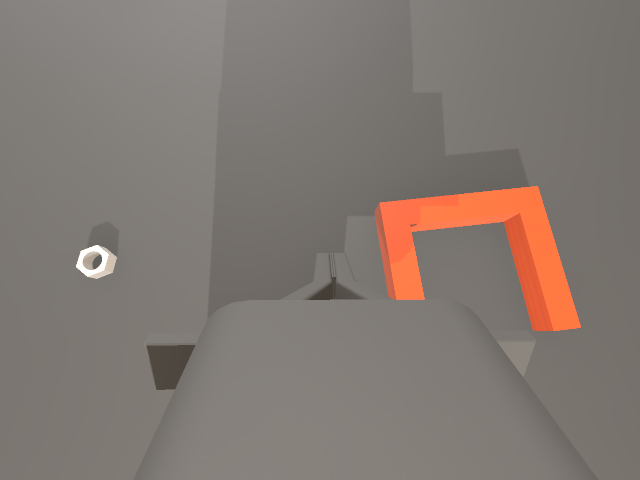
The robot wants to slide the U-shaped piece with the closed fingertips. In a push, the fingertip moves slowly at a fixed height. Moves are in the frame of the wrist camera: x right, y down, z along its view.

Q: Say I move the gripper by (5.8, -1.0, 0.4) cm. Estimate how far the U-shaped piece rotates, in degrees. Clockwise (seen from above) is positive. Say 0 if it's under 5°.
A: 0
